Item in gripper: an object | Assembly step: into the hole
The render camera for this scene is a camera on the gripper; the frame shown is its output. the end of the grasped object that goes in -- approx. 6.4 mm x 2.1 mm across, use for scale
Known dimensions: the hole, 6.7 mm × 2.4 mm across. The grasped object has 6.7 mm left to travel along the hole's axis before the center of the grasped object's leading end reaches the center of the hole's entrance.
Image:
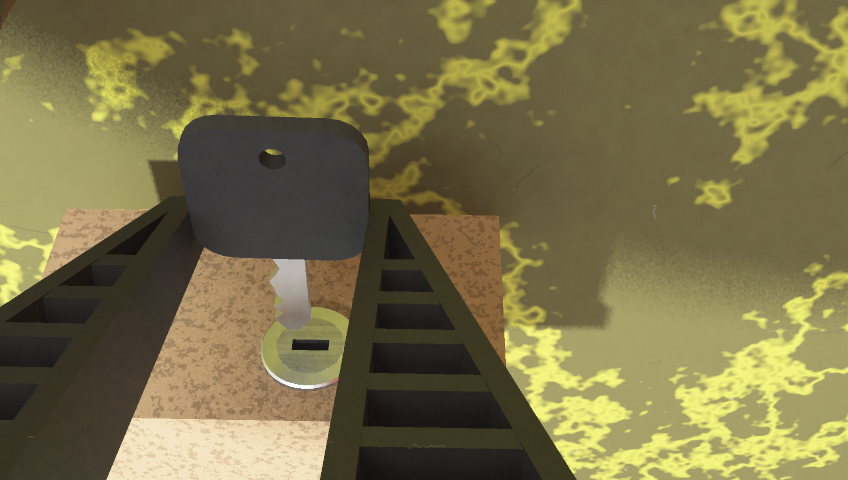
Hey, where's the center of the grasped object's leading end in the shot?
(293, 324)
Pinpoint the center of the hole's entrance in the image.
(310, 345)
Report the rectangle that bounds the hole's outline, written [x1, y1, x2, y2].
[291, 339, 329, 350]
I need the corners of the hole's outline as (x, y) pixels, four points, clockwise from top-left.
(292, 339), (329, 339), (328, 350), (291, 350)
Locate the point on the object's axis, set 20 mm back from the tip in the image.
(285, 250)
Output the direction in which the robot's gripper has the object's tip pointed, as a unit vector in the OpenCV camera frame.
[-0.03, 0.67, 0.74]
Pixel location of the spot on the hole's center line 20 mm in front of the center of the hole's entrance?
(301, 275)
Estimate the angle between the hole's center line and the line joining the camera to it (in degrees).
36
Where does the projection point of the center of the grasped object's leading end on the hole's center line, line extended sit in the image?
(307, 323)
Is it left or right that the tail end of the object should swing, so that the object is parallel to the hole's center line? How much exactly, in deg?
1° left
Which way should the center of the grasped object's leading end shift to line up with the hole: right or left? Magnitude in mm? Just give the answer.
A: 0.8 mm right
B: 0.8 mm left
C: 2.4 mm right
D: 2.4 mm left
C
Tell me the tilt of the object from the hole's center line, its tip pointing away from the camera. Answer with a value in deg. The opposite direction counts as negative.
0
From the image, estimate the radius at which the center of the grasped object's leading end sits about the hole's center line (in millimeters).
2.4
